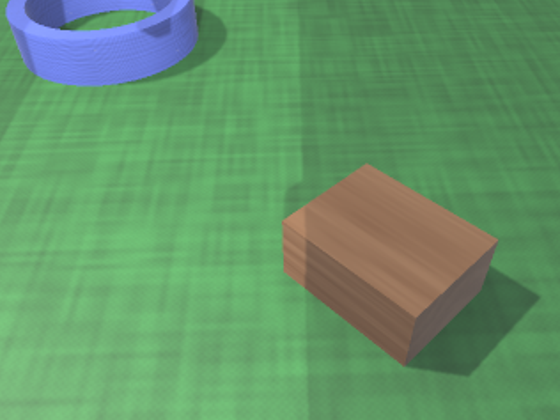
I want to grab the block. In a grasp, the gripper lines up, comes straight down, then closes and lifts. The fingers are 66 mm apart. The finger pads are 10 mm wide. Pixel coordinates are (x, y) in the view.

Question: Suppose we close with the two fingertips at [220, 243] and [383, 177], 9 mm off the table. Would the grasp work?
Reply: No.
